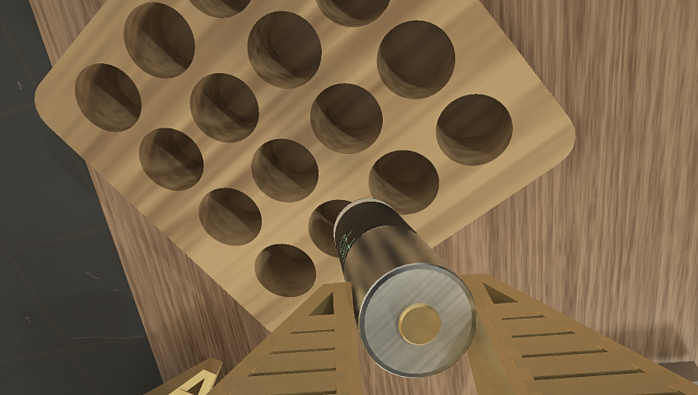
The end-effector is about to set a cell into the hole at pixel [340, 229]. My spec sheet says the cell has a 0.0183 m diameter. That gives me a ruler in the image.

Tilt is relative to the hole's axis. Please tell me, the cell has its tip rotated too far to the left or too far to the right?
Too far to the left.
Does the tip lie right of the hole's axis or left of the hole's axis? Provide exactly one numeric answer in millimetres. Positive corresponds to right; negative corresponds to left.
7.3
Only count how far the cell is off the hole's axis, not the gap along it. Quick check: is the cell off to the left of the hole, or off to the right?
It's off to the right.
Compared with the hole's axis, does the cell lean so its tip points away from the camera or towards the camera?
Away
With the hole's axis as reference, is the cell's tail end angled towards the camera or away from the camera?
Towards
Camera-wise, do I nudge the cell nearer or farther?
farther
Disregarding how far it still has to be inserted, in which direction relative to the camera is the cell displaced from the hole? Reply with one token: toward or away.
toward
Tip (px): [367, 231]
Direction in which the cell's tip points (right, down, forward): [-0.09, -0.15, 0.99]
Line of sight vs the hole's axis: 30.1°
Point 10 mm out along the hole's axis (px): [335, 246]
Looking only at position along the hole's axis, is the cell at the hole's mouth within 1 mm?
No
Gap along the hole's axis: 12.4 mm
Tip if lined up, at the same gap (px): [334, 251]
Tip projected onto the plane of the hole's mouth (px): [372, 210]
